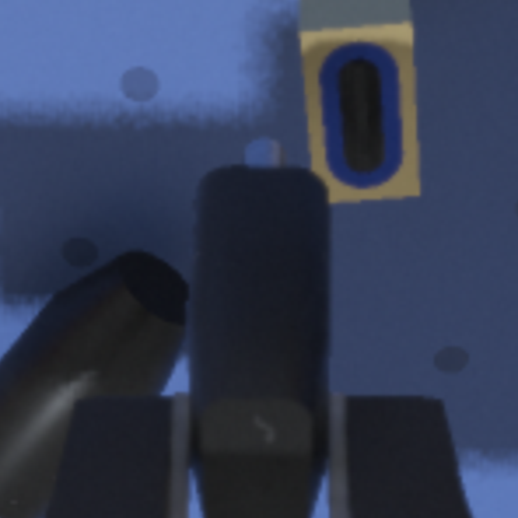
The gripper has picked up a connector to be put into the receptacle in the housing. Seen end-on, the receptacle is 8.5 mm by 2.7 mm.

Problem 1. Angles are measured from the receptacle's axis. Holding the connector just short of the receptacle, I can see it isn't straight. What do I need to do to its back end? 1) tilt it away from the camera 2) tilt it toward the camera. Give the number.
2
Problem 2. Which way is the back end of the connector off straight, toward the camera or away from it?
Away from the camera, by 2°.
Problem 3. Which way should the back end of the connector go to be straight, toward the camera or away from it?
Toward the camera, by 2°.
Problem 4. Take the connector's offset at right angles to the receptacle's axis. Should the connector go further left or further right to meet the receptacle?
right
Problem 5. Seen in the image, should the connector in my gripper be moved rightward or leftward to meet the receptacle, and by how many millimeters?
Rightward, 6 mm
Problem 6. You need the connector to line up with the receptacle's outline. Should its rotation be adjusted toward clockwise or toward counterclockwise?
It should be adjusted toward counterclockwise.
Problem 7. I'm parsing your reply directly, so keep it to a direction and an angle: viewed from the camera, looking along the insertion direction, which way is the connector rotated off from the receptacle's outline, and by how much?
clockwise 6°
